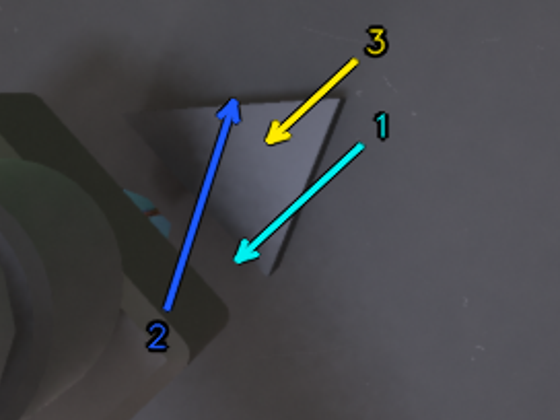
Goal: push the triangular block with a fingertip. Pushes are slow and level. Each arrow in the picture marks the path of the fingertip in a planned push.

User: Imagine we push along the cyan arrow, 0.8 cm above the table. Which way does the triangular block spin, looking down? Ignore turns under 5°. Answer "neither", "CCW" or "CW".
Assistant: CW
